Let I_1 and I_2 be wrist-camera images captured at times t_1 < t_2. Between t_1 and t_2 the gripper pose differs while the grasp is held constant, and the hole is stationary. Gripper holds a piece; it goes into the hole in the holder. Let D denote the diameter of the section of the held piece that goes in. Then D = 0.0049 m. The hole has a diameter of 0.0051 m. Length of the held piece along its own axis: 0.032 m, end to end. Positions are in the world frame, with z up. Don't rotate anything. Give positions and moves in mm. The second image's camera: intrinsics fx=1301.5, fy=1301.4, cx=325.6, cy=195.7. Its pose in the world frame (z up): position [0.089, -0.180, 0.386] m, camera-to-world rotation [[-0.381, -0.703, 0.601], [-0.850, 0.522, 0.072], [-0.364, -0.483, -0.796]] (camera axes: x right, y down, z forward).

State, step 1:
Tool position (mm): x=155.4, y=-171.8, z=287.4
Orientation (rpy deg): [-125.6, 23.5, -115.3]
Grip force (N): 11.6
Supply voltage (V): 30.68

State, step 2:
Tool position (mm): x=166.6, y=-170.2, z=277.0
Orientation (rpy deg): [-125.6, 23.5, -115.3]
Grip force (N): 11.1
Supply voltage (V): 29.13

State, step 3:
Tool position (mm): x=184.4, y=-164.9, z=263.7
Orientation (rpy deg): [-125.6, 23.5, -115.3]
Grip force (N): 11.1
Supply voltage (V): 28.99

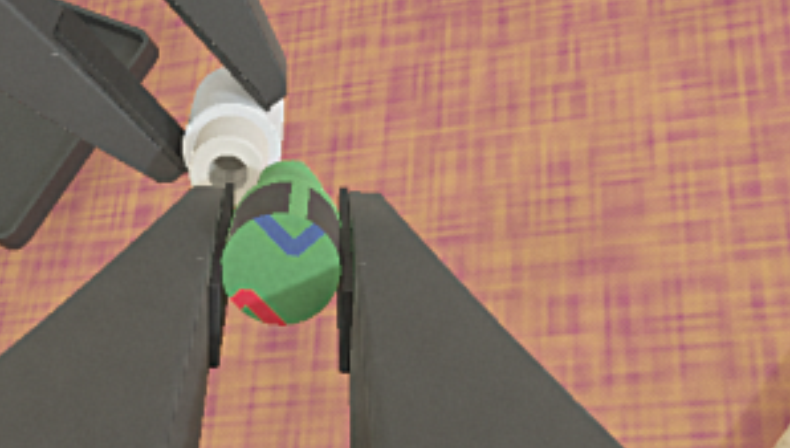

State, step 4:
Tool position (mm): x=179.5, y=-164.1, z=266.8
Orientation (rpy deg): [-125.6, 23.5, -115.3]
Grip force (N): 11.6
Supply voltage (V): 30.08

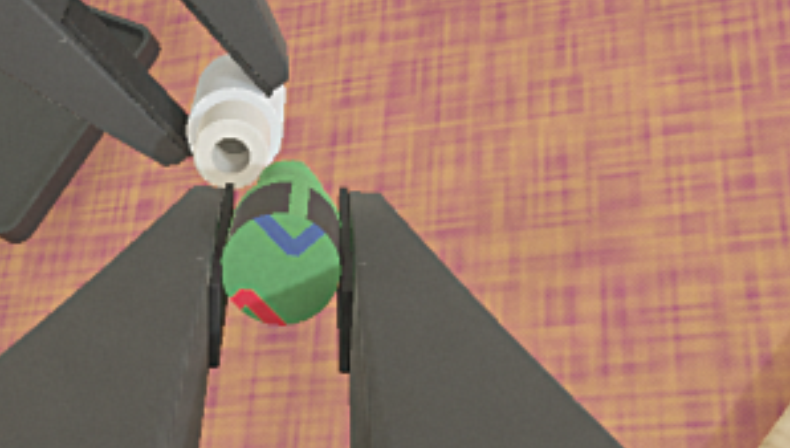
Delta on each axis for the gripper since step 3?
x=-4.9, y=0.8, z=3.1

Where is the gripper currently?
x=179.5, y=-164.1, z=266.8
